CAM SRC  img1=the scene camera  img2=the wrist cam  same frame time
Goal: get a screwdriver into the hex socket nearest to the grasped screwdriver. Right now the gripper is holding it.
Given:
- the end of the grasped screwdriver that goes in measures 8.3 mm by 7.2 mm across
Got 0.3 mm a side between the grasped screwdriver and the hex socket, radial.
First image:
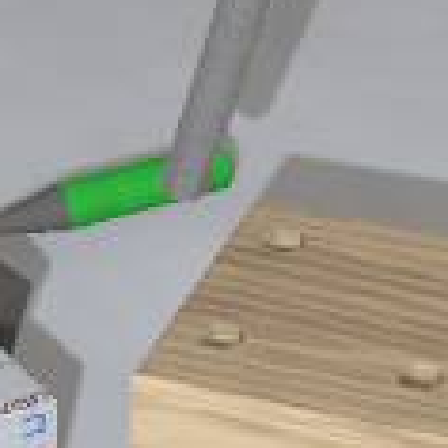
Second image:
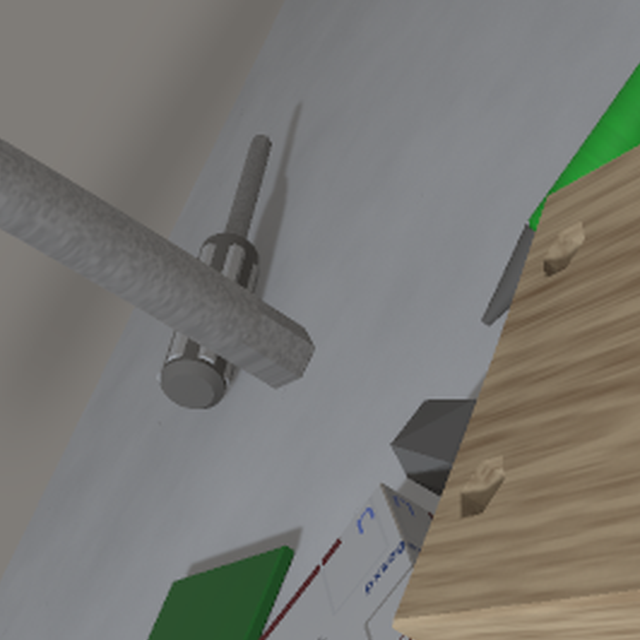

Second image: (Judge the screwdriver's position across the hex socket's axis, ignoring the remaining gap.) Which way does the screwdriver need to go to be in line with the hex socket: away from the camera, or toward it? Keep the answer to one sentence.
It needs to go toward the camera.

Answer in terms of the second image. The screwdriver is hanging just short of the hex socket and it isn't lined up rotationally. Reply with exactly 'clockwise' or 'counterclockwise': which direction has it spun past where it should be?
counterclockwise

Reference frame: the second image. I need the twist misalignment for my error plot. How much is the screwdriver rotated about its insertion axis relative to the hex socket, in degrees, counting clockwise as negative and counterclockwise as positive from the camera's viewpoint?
15°

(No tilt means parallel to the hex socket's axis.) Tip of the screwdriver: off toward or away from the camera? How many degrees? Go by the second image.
Away, 18°

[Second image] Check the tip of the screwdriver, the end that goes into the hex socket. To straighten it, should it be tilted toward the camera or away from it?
Toward the camera

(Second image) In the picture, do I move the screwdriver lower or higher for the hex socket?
Move it lower in the picture.

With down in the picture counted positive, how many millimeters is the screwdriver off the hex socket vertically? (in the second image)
-0.8 mm

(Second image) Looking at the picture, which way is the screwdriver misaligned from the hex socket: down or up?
Up
